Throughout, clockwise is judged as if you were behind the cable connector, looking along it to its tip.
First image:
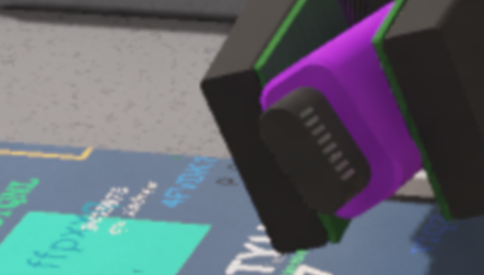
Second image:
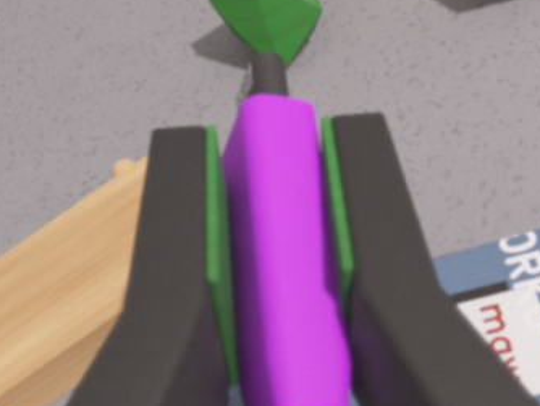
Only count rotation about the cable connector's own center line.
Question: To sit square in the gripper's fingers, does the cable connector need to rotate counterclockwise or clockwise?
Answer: counterclockwise

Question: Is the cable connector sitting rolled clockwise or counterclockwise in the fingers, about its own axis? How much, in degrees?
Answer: clockwise, 18.5 deg

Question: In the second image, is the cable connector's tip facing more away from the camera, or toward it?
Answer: away
